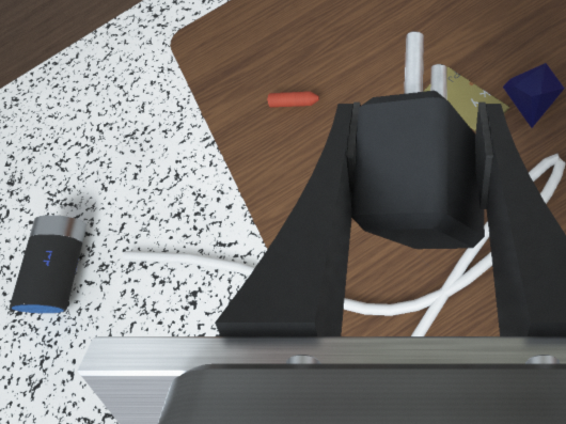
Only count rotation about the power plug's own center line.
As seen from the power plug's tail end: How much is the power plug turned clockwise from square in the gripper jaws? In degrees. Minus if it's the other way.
-20
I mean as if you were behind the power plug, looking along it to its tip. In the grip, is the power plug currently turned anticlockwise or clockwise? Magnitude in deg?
20 deg anticlockwise
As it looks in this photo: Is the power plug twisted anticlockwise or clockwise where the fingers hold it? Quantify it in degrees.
20 deg anticlockwise
